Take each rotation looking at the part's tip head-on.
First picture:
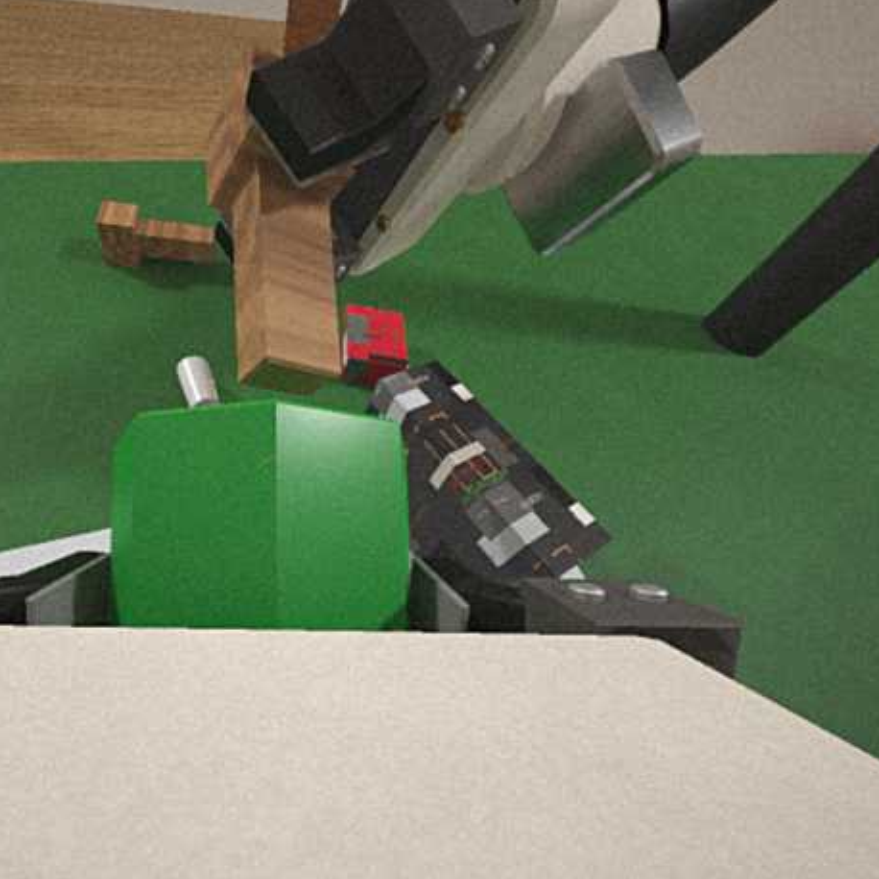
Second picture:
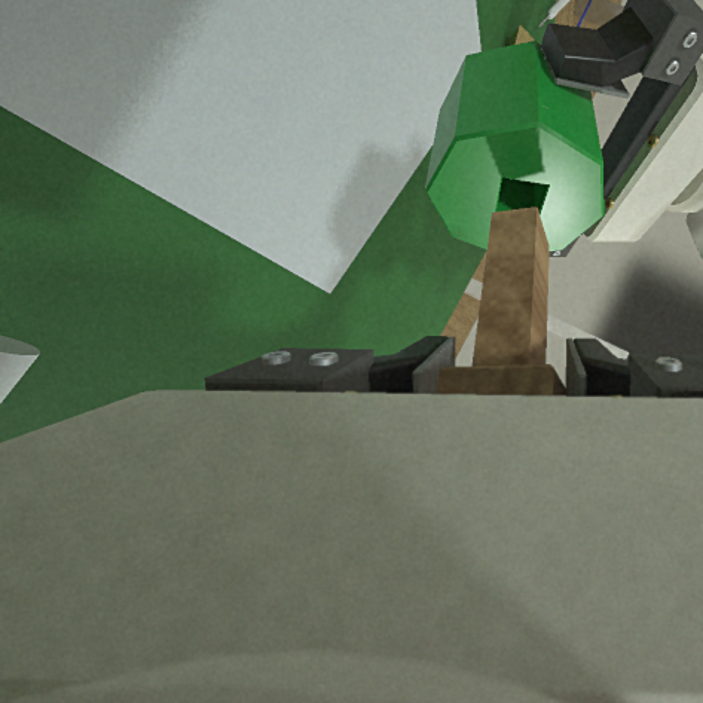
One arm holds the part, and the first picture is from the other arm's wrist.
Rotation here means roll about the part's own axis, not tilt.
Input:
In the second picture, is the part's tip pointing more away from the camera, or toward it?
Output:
away

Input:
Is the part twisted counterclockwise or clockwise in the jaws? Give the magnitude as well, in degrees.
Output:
clockwise, 13°

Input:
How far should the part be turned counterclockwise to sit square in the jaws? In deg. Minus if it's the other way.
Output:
13
